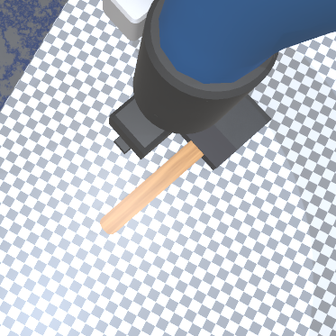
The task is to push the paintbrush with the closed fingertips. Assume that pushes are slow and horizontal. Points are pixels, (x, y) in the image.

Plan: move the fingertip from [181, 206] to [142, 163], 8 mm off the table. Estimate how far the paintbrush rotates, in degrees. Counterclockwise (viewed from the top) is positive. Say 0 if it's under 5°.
-22
